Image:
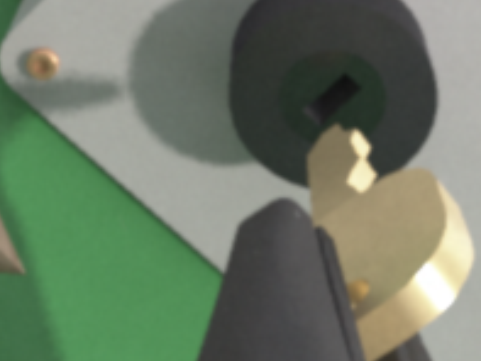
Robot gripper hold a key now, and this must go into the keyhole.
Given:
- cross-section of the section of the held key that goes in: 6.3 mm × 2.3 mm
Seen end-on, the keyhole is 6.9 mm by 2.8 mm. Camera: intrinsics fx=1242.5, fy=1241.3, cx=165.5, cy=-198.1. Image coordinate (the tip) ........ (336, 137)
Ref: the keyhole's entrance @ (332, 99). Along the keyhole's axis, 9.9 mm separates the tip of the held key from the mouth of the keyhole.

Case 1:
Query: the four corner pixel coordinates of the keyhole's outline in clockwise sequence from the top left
(302, 110), (345, 71), (362, 87), (320, 126)

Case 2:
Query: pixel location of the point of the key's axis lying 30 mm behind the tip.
(355, 277)

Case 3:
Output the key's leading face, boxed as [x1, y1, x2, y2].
[323, 123, 350, 150]

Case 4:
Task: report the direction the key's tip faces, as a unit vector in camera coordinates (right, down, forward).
[0.08, -0.12, 0.99]

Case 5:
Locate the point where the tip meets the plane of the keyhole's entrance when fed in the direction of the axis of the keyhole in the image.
(331, 93)

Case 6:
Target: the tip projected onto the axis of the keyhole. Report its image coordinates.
(337, 142)

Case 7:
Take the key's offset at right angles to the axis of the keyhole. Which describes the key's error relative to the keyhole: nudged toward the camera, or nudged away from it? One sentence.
It's nudged toward the camera.

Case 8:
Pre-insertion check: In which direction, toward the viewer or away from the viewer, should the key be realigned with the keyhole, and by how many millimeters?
Away from the viewer, 1 mm

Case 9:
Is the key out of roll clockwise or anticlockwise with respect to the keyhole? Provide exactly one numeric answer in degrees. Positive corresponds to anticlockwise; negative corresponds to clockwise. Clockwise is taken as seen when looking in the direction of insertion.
-9

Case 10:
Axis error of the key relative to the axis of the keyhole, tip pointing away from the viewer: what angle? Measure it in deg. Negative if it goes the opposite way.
7

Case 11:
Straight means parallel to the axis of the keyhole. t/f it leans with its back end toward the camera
true
